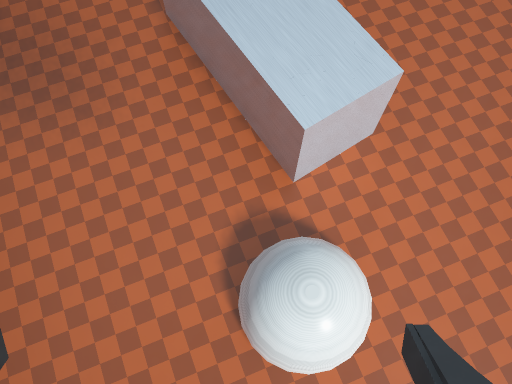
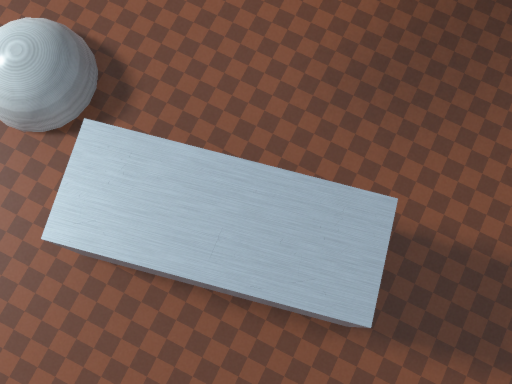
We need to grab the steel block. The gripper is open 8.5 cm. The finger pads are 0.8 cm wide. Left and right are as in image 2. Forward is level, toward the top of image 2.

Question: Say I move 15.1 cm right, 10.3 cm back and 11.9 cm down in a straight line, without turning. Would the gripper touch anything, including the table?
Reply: Yes
